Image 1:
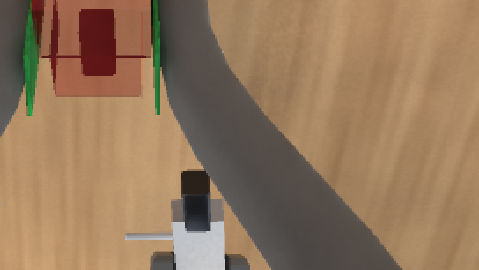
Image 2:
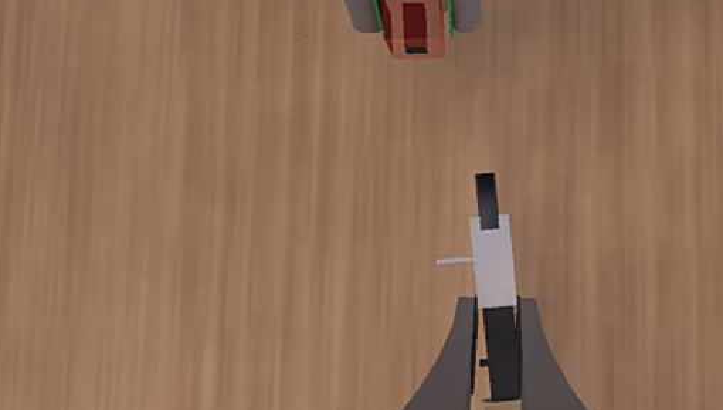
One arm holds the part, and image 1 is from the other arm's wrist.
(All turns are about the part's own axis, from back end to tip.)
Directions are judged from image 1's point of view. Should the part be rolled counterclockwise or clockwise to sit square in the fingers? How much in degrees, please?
0°
